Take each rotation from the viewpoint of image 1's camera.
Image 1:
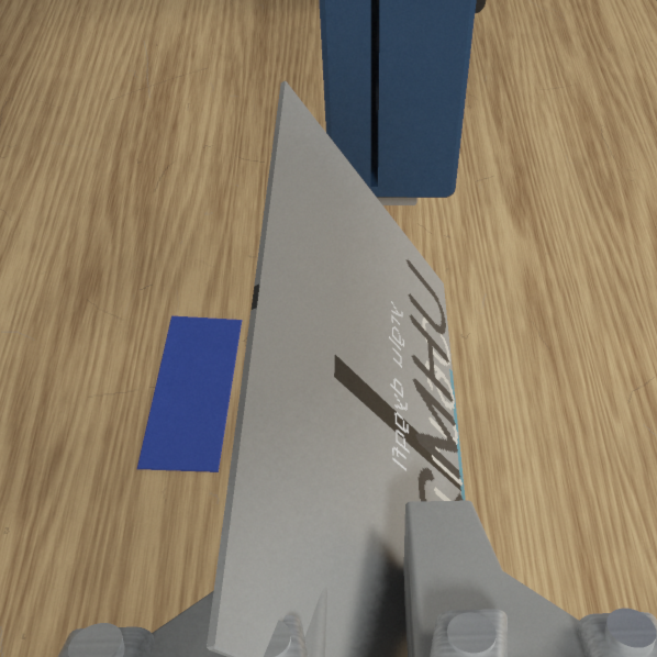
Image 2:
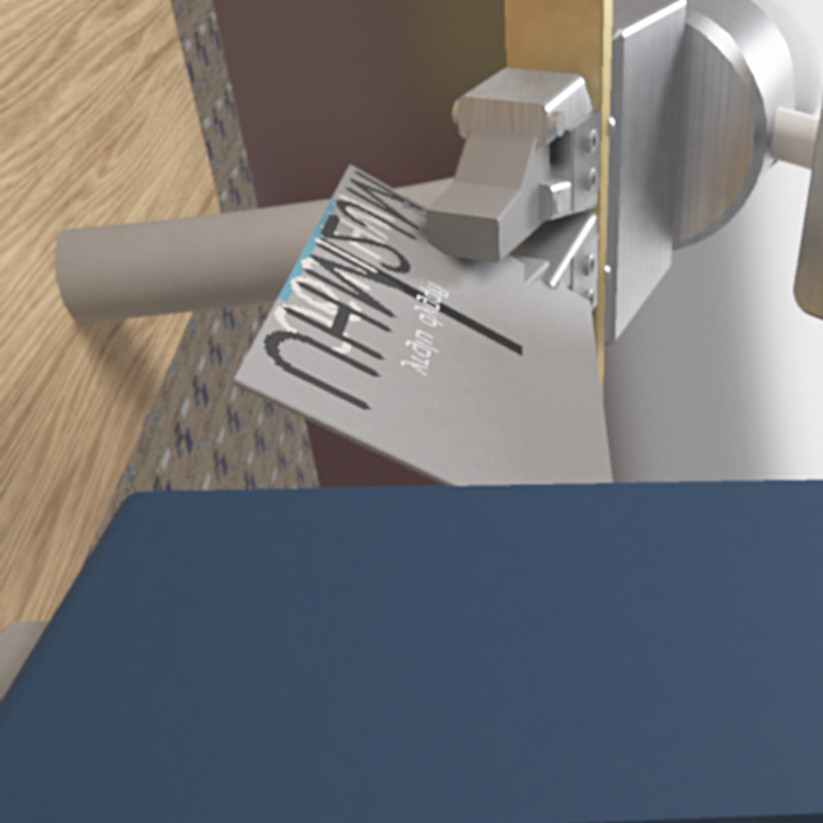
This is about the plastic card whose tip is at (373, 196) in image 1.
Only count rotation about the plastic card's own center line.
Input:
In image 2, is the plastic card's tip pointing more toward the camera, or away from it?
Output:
toward
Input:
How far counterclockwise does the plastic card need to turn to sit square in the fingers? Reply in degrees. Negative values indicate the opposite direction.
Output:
-32
